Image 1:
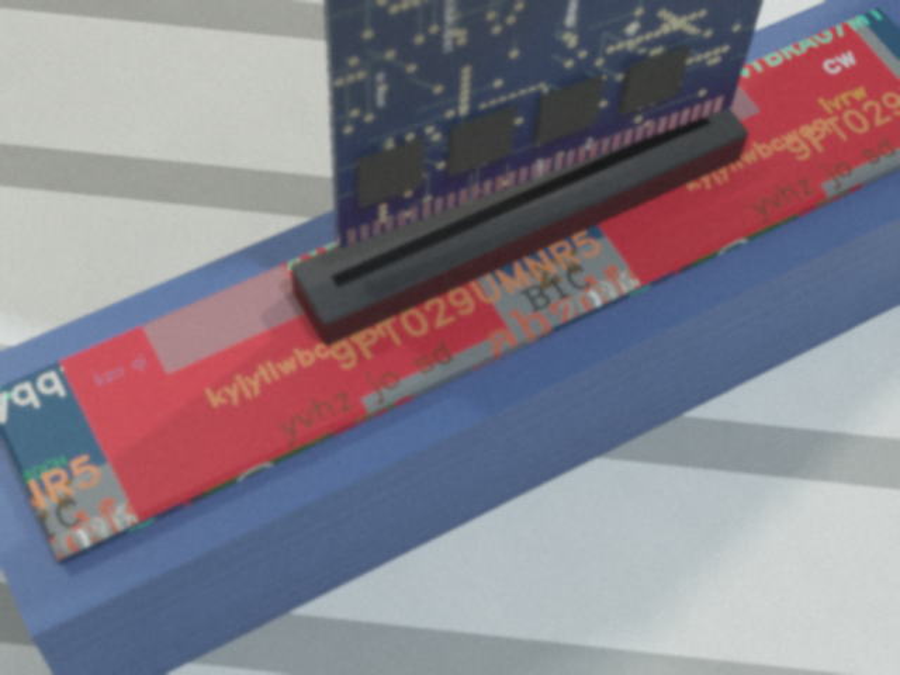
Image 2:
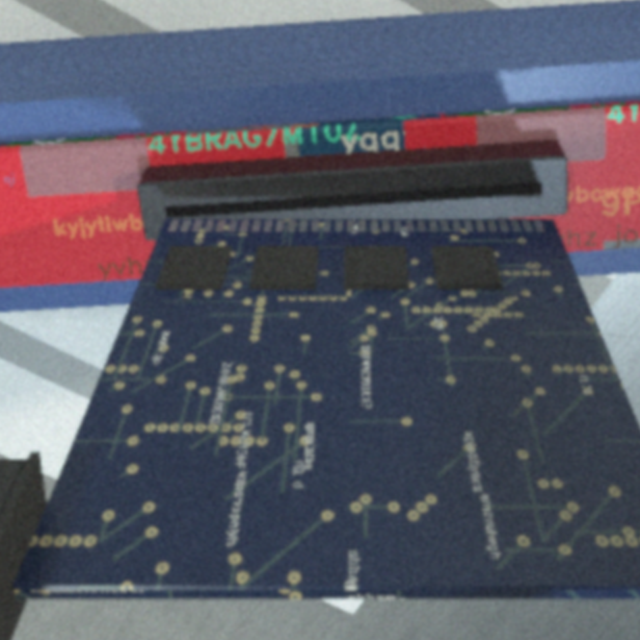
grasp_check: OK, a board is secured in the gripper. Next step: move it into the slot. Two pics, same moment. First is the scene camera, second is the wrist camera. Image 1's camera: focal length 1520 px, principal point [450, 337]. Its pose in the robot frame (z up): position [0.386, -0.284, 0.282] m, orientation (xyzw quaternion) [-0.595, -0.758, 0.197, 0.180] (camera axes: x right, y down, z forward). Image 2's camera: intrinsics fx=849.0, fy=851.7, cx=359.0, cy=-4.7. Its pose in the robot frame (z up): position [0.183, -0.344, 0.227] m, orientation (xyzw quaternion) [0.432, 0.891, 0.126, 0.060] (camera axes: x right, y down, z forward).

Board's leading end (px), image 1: [540, 172]
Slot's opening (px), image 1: [528, 196]
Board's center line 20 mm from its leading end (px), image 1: [552, 86]
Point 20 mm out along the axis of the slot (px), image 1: [539, 114]
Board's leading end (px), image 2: [359, 222]
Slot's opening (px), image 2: [353, 200]
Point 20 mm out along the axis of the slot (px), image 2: [352, 265]
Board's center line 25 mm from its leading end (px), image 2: [359, 315]
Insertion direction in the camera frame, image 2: [0.00, -0.28, 0.96]
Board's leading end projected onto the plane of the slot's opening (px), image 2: [359, 203]
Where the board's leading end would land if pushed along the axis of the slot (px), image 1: [536, 197]
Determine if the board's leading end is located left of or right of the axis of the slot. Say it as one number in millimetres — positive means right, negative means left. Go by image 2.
1
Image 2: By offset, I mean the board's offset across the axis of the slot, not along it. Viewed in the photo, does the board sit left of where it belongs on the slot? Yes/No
No
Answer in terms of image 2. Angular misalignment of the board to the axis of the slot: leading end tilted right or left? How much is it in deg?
0 deg
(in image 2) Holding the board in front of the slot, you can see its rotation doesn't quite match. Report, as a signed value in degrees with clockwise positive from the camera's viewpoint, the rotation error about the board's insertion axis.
+4 degrees
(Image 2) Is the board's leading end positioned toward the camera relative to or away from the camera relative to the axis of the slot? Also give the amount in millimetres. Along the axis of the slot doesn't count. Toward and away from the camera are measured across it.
1 mm away
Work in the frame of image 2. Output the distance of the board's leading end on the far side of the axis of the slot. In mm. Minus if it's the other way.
1
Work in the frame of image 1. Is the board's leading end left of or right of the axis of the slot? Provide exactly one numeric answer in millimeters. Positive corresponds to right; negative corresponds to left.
1
